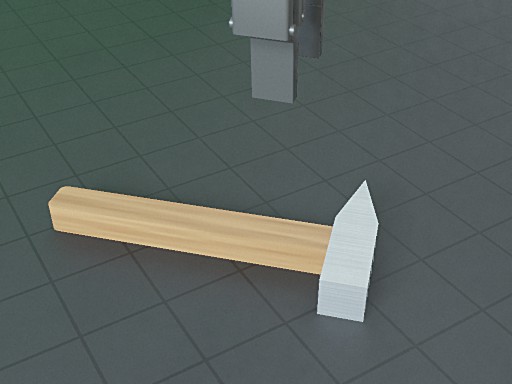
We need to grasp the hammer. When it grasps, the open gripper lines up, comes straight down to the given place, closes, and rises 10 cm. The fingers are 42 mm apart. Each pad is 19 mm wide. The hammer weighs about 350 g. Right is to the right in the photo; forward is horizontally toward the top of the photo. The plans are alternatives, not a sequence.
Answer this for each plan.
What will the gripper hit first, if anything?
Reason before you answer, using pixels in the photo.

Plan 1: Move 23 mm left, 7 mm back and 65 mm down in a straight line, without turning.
Path of the gripper's tip: (288, 74) to (242, 193)
Height above the table: 113 mm to 48 mm
Nothing is in the way.
Answer: Nothing

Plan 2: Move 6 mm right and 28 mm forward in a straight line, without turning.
Path of the gripper's tip: (288, 74) to (299, 49)
Height above the table: 113 mm to 113 mm
Nothing is in the way.
Answer: Nothing

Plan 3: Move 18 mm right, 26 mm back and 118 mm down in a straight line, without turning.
Path of the gripper's tip: (288, 74) to (318, 293)
Height above the table: 113 mm to -6 mm
After 93 mm, a finger hits the hammer at (338, 224).
Answer: The hammer

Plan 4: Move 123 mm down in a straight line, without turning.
Path of the gripper's tip: (288, 74) to (283, 267)
Height above the table: 113 mm to -10 mm
After 113 mm, a finger hits the table at (278, 228).
Answer: The table

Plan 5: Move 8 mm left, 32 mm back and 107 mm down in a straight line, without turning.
Path of the gripper's tip: (288, 74) to (271, 286)
Height above the table: 113 mm to 6 mm
After 100 mm, a finger hits the hammer at (301, 243).
Answer: The hammer
